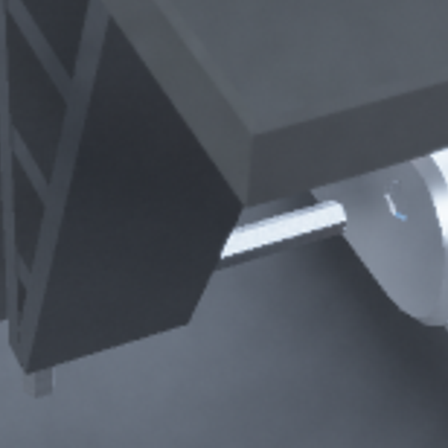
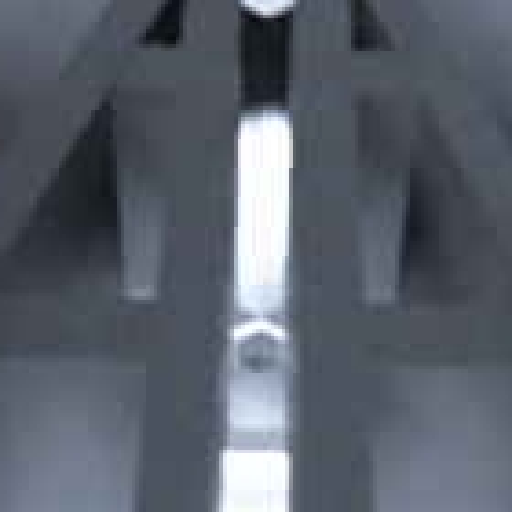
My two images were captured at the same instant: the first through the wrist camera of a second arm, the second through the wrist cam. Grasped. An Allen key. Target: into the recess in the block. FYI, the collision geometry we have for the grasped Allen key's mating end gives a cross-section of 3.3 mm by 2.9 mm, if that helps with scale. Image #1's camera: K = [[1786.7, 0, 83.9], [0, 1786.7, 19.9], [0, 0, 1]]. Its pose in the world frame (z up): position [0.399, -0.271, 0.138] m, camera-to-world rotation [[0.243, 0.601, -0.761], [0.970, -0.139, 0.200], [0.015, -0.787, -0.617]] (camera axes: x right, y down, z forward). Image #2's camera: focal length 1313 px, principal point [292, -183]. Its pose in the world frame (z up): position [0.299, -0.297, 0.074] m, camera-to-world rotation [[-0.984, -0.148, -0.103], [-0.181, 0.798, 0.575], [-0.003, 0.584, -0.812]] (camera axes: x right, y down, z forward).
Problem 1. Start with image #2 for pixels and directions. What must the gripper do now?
It's lined up and straight, so push it straight in.
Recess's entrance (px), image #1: [396, 198]
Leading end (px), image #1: [339, 216]
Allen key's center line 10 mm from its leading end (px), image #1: [246, 243]
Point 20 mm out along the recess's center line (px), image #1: [209, 254]
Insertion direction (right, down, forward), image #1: [0.92, -0.23, 0.31]
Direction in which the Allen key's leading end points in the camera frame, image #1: [0.92, -0.23, 0.31]
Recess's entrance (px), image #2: [259, 347]
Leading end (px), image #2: [260, 296]
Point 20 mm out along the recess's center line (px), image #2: [264, 169]
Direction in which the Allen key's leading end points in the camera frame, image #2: [-0.03, 0.81, 0.59]
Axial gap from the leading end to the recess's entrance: 0.62 cm
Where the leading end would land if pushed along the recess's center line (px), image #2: [258, 347]
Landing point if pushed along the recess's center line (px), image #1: [396, 199]
